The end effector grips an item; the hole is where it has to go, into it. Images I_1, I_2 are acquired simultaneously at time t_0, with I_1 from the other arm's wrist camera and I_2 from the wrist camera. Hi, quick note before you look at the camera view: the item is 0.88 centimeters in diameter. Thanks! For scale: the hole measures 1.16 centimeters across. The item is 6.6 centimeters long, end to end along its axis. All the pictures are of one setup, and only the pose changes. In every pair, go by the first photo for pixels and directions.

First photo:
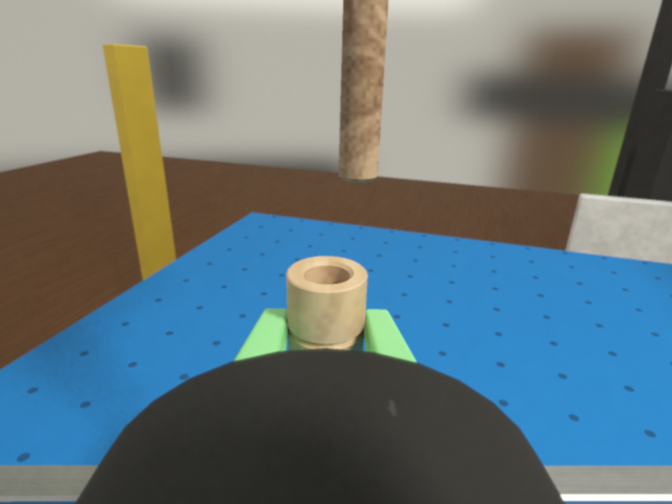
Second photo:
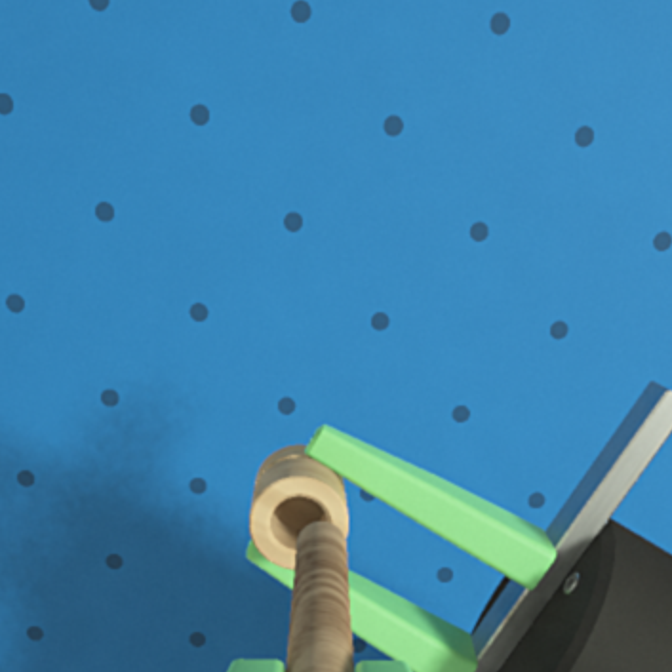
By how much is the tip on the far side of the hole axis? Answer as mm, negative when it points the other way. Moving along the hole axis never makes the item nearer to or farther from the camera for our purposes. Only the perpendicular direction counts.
-1

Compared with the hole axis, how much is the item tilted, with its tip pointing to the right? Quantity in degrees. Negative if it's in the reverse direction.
-0.1

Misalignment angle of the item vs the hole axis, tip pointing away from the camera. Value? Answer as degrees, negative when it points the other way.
-1.4

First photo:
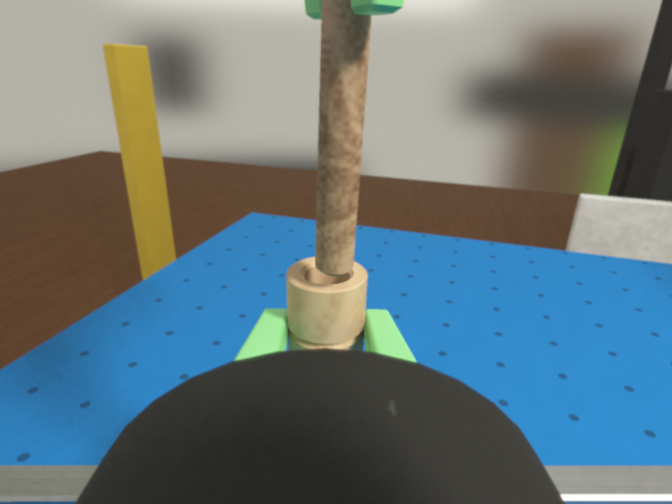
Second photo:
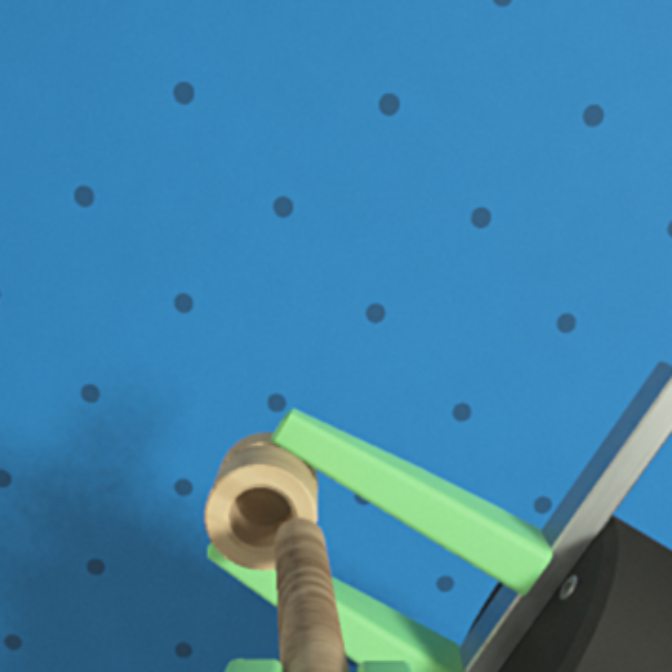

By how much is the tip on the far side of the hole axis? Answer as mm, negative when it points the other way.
-7

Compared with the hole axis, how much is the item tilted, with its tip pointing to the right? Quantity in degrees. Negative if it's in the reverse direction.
-1.3

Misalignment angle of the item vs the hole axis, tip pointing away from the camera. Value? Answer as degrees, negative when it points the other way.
3.8

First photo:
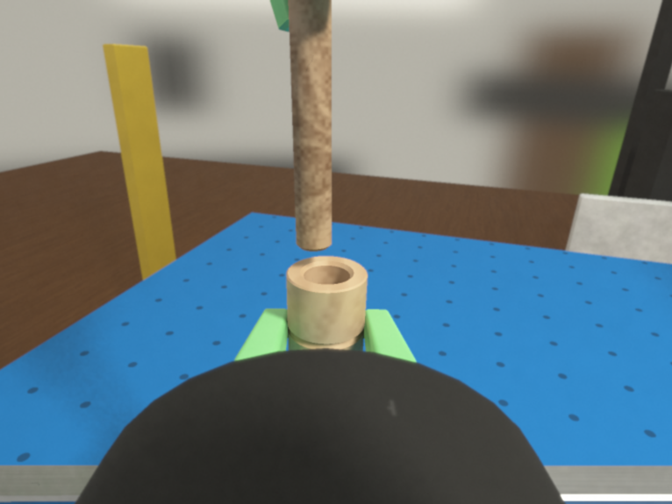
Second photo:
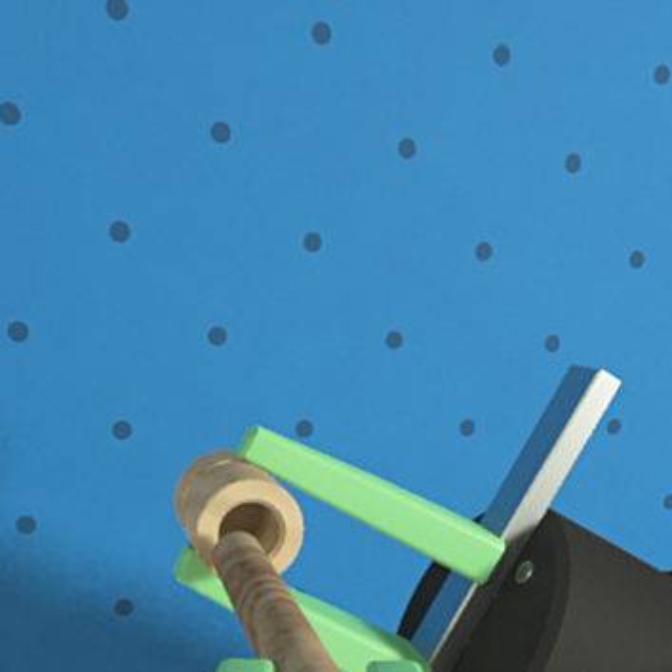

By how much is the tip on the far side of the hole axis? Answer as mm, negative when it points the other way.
3

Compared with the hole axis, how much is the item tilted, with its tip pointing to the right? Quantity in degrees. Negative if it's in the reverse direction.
1.0

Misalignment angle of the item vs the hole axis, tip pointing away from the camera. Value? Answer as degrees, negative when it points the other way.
-1.8

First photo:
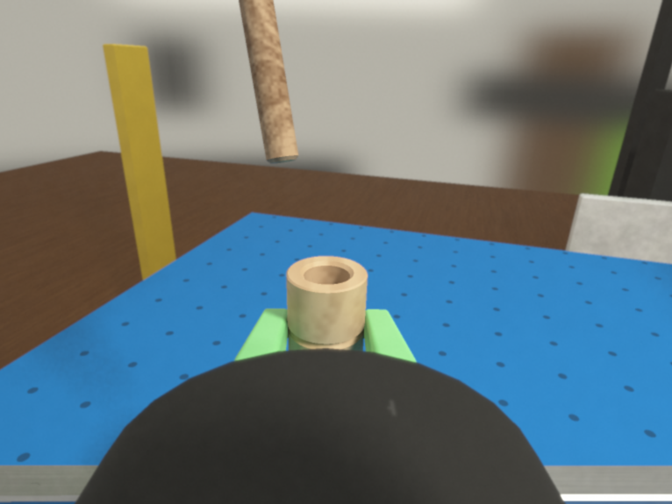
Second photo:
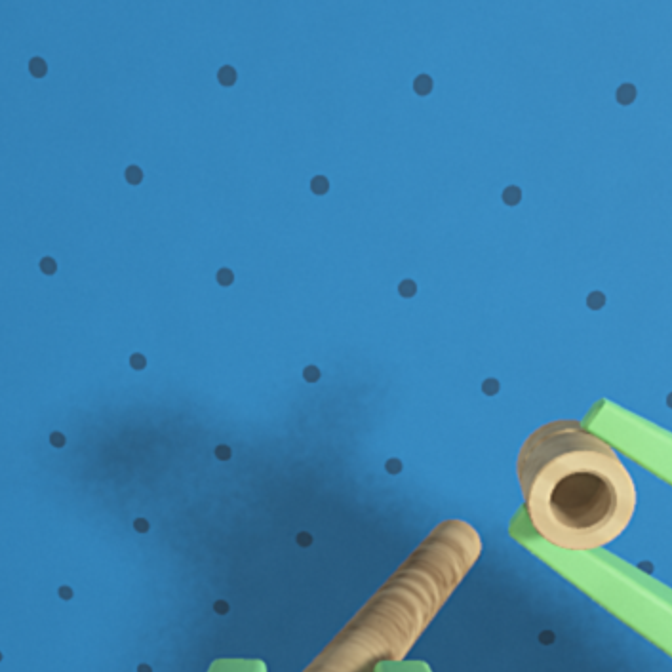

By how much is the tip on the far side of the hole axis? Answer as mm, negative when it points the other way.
21

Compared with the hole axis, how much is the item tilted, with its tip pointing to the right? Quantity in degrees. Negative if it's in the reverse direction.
8.9

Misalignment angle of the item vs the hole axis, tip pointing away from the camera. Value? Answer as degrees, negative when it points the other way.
-15.8

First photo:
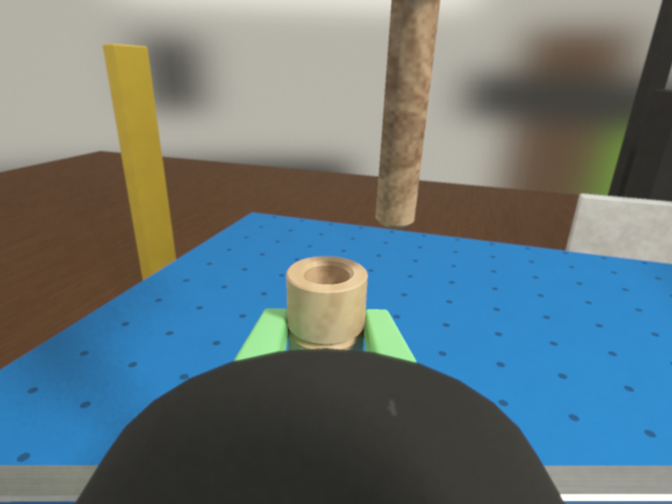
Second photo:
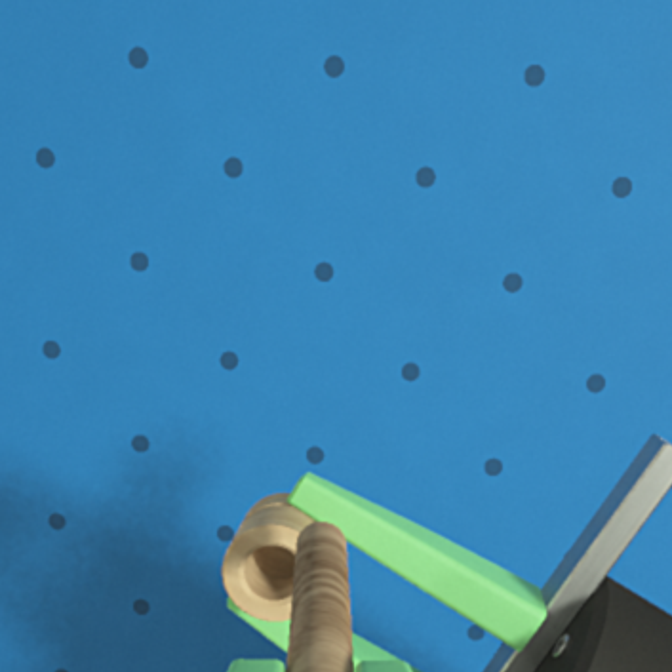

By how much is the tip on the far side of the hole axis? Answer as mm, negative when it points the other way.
-2

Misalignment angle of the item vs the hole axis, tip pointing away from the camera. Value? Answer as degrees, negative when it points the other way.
4.6
